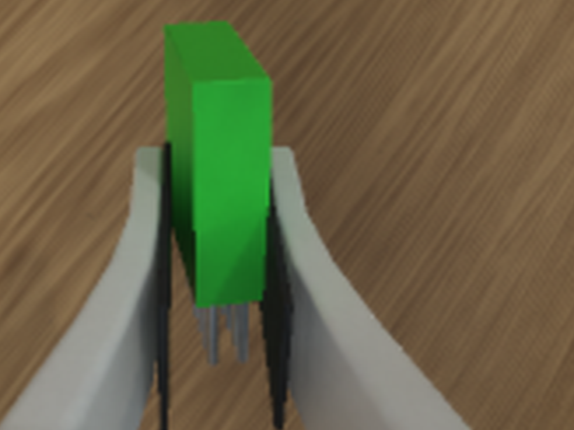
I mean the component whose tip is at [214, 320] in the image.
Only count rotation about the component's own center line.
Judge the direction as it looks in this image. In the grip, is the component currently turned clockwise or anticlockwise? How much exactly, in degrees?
Anticlockwise, 9°

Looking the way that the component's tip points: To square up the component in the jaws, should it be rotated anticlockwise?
No

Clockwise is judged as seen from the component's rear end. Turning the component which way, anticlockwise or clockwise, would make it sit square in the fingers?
Clockwise
